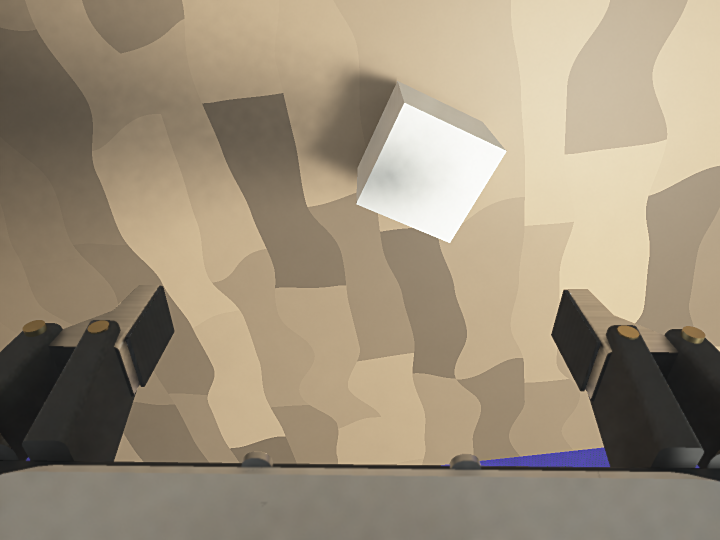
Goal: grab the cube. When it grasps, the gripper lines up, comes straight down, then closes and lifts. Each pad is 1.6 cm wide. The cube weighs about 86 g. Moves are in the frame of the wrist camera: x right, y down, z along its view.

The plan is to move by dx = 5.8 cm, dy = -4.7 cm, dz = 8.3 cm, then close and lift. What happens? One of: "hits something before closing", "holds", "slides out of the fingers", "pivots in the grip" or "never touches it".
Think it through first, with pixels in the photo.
Open fingertips: (368, 191) and (608, 193)
Their height above the table: 2.9 cm
Way in: a finger hits the cube at (367, 208).
Answer: hits something before closing

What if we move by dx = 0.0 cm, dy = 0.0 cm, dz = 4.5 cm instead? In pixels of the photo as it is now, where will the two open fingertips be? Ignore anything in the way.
(217, 299) and (507, 301)

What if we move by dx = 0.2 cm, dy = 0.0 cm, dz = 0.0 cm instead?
(176, 308) and (563, 312)

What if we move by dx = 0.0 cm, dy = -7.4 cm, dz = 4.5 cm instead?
(216, 104) and (507, 106)
